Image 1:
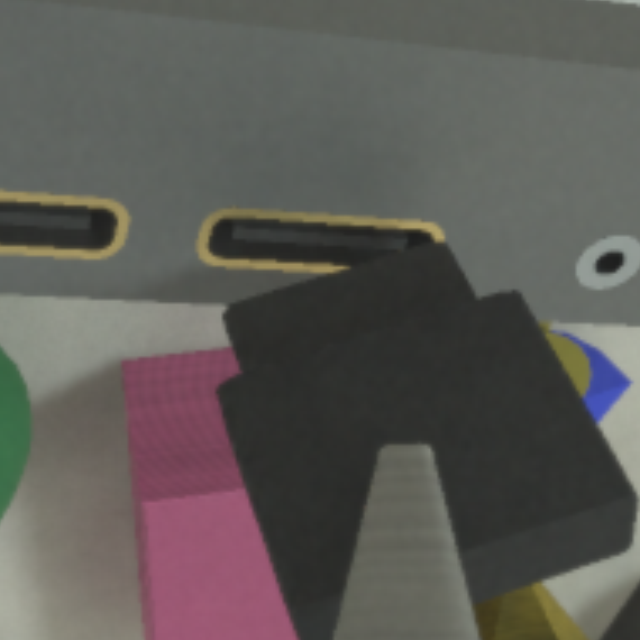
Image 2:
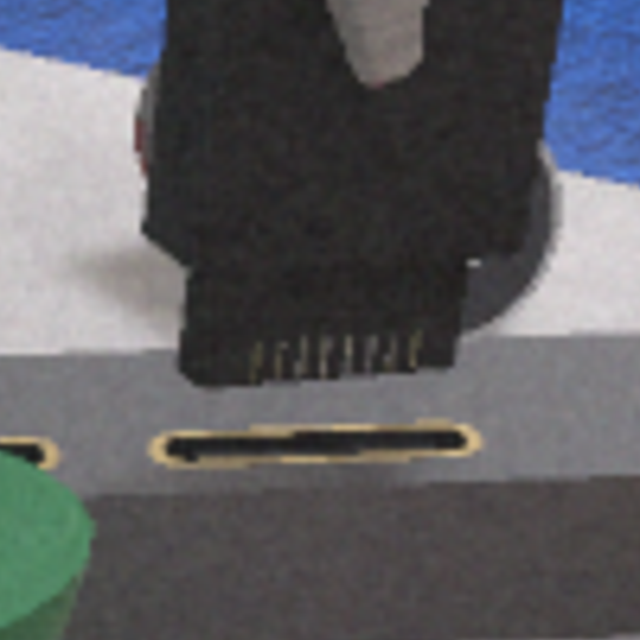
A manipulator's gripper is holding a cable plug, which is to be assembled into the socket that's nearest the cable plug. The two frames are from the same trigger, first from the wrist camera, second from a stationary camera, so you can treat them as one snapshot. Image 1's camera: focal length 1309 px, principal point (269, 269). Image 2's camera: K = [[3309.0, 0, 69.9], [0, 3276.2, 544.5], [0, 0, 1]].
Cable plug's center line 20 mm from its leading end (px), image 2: (347, 146)
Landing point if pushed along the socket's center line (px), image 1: (322, 244)
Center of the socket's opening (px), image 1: (322, 243)
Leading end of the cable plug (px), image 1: (336, 286)
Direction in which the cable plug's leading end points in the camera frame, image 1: [-0.28, -0.69, 0.67]
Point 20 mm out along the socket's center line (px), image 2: (316, 223)
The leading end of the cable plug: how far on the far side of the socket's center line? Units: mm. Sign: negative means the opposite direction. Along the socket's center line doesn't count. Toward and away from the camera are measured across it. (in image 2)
0
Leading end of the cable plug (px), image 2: (317, 368)
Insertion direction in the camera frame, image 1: [-0.18, -0.66, 0.73]
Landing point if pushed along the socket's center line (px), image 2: (316, 444)
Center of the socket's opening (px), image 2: (315, 444)
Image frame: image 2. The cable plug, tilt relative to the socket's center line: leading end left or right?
Left
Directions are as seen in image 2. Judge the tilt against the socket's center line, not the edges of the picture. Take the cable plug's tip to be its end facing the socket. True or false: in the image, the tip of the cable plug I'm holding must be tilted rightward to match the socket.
True
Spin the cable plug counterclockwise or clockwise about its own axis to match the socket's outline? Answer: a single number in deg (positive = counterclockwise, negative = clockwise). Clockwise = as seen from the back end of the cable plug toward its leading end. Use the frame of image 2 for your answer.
-22.0
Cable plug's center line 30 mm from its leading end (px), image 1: (439, 513)
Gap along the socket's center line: 7 mm
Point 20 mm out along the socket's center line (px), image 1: (364, 371)
